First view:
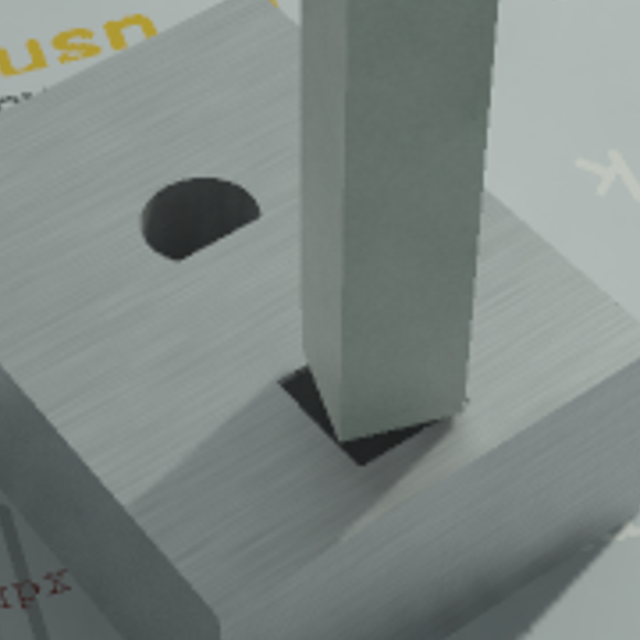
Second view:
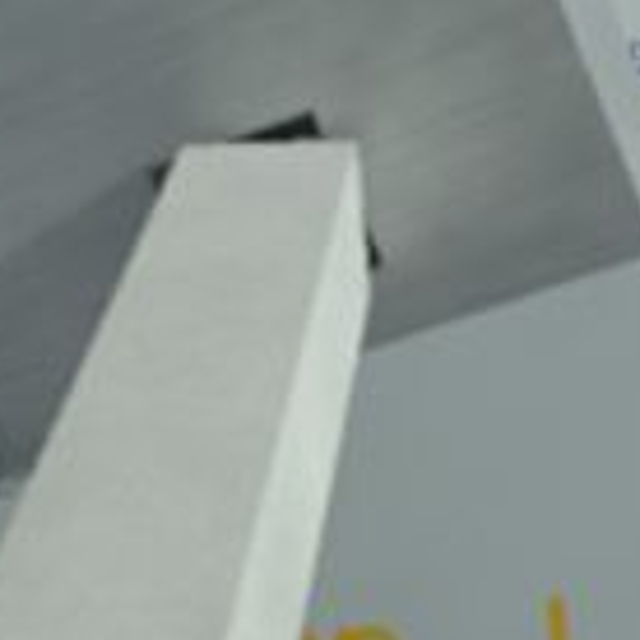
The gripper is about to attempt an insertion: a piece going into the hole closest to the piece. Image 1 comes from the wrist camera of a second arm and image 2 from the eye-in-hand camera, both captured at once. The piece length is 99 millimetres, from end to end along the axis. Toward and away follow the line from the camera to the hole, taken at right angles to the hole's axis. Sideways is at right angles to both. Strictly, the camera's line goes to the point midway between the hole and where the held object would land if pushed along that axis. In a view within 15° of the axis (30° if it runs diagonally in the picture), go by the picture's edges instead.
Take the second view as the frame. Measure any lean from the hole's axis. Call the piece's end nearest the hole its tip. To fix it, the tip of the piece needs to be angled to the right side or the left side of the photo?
It needs to be angled to the right side.
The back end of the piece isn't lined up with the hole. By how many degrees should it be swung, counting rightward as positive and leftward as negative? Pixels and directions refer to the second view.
-1.9°
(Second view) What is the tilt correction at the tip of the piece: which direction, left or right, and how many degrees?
Right, 1.9°
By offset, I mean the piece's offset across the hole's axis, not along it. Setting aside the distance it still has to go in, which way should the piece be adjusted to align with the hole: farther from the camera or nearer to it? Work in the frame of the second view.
Farther
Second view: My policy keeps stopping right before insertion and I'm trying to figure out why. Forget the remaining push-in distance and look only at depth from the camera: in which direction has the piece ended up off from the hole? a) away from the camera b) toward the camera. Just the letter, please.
b
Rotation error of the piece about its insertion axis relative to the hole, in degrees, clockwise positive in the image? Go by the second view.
+19.6
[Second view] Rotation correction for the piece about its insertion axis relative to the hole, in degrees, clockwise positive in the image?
-19.6
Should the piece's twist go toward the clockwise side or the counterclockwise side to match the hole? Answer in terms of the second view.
counterclockwise
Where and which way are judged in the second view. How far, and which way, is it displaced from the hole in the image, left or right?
1 mm right
